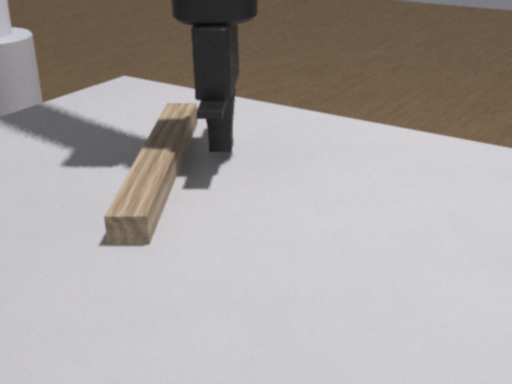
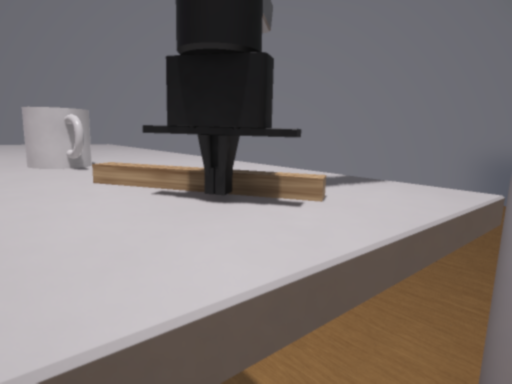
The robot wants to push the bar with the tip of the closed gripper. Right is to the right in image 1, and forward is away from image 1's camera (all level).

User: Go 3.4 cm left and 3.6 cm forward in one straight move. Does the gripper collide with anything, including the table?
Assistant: Yes
